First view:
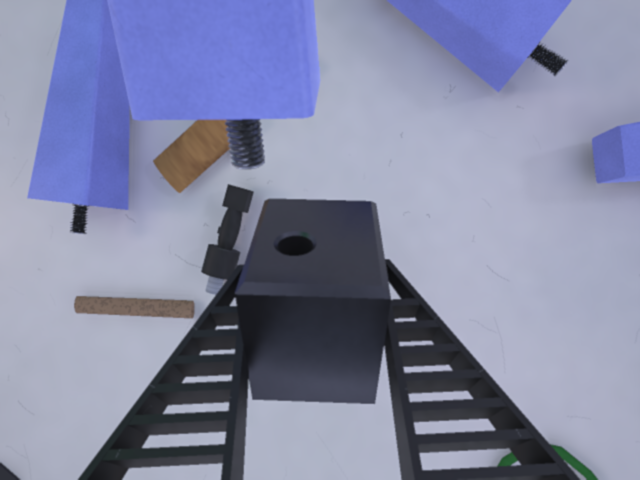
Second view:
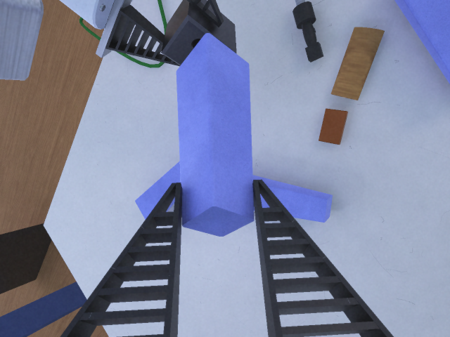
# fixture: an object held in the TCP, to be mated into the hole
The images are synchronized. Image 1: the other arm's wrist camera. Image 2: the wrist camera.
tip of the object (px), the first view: (248, 163)
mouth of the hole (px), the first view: (295, 243)
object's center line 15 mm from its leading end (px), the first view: (239, 96)
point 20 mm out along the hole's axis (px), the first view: (292, 170)
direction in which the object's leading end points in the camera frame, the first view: [0.02, 0.83, 0.56]
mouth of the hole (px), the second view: (198, 46)
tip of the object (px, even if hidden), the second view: (212, 55)
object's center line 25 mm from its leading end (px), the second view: (213, 79)
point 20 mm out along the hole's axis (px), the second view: (197, 63)
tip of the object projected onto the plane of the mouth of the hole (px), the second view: (212, 38)
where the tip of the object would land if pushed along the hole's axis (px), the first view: (256, 233)

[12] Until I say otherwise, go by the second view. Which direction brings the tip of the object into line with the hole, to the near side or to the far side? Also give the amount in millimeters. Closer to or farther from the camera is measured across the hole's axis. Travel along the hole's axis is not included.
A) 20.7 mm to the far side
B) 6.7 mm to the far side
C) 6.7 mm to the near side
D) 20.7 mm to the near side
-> B

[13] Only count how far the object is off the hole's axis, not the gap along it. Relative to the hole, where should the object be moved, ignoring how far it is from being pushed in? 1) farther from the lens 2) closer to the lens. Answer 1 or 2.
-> 1

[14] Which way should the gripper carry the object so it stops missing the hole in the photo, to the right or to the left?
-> It should carry it to the left.

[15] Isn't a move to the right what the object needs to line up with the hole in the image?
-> No

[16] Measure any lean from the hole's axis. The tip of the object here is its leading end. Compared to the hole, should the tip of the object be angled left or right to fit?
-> Right.

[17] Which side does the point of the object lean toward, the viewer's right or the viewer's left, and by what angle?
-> The viewer's left, 2.0°

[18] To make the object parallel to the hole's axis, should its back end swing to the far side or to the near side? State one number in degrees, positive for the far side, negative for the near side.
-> 0.8

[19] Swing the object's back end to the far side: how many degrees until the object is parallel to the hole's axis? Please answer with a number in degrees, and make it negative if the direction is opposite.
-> 0.8
